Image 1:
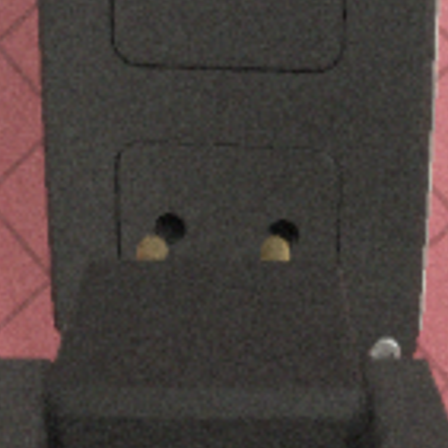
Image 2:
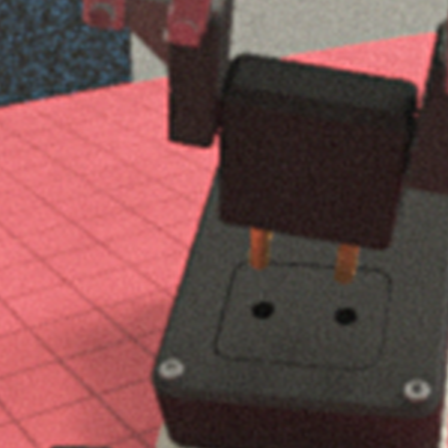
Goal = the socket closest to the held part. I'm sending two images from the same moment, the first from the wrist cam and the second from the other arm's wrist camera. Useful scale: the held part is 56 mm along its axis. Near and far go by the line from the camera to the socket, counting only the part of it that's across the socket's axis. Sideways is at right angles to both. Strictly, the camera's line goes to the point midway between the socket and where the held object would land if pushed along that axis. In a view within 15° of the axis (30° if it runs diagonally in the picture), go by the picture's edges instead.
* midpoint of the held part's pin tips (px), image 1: (213, 248)
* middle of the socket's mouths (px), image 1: (226, 232)
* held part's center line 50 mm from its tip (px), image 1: (205, 425)
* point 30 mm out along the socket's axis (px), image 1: (191, 306)
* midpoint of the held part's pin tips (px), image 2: (301, 270)
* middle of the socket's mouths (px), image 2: (304, 313)
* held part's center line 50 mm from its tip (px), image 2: (319, 104)
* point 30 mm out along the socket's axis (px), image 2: (293, 219)
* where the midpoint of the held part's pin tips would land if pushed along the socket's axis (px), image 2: (305, 306)
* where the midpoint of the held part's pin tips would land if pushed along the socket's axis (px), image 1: (226, 221)
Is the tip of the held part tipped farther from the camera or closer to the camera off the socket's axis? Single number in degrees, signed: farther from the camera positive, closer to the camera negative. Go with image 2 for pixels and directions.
+5
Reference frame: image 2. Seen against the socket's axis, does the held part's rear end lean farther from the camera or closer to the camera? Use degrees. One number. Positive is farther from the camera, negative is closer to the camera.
-5
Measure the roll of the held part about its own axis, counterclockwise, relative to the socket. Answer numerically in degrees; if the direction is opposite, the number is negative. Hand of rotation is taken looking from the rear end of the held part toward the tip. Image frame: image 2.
0
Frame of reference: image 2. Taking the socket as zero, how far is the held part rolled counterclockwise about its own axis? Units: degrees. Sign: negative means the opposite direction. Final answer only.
0
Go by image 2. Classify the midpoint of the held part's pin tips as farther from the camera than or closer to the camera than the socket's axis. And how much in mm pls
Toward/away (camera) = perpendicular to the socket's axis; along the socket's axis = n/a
farther, 1.9 mm
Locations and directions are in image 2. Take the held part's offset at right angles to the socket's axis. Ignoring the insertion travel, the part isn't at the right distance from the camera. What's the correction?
Bring it closer to the camera.
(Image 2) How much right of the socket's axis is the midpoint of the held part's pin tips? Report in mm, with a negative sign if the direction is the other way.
+0.5
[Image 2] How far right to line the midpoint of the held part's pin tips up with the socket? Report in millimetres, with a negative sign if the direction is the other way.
-0.5
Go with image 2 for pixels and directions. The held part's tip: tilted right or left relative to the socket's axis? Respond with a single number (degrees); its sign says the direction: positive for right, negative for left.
-8
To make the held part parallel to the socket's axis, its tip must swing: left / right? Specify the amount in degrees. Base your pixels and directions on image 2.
right, 8 degrees
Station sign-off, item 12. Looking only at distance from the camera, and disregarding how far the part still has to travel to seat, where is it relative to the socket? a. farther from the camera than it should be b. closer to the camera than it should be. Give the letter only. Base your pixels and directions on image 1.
b
